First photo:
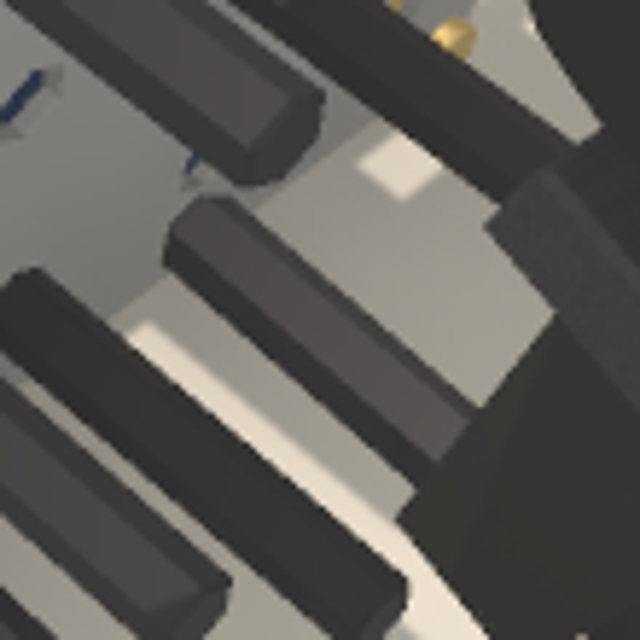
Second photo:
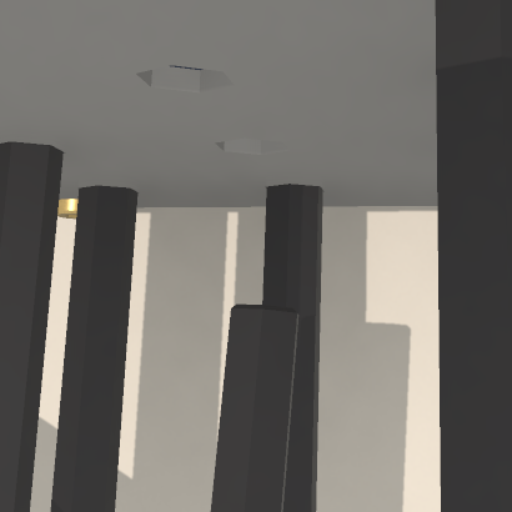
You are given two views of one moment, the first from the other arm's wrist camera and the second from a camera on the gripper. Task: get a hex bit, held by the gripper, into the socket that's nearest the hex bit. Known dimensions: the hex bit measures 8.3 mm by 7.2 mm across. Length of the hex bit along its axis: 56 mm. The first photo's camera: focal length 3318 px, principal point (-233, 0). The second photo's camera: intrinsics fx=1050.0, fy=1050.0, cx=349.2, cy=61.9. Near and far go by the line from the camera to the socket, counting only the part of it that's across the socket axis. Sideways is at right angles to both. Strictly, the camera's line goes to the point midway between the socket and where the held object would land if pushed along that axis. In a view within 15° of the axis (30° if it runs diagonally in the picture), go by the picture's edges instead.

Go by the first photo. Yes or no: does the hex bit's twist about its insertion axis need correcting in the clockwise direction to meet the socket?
No
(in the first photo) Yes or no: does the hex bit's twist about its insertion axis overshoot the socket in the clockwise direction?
Yes
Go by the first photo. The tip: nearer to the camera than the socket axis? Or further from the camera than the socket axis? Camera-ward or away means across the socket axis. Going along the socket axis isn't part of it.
further
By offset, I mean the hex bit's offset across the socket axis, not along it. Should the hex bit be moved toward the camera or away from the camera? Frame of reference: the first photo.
toward the camera
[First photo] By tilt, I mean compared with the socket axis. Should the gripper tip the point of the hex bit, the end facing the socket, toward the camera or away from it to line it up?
Toward the camera
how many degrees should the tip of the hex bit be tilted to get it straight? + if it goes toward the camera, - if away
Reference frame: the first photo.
+3°
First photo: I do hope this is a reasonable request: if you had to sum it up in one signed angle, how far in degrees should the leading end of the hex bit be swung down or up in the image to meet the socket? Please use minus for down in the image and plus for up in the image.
-2°
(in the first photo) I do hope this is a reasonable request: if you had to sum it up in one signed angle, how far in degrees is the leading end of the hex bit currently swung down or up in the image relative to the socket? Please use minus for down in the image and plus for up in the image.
+2°
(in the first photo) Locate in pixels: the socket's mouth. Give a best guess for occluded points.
(30, 104)
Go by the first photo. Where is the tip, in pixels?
(191, 226)
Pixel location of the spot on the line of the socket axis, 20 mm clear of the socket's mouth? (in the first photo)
(198, 240)
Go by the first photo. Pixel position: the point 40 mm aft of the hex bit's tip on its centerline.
(545, 533)
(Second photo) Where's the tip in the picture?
(265, 307)
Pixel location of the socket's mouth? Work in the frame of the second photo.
(252, 146)
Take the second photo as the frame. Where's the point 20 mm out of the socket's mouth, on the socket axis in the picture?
(245, 327)
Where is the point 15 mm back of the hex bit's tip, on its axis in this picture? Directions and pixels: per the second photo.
(252, 451)
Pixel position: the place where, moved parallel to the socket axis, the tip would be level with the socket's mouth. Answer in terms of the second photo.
(271, 149)
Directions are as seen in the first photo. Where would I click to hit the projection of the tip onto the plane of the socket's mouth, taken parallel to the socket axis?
(44, 107)
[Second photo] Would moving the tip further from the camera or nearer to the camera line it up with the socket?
nearer
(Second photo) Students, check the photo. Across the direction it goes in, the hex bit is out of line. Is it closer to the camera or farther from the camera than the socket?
Farther
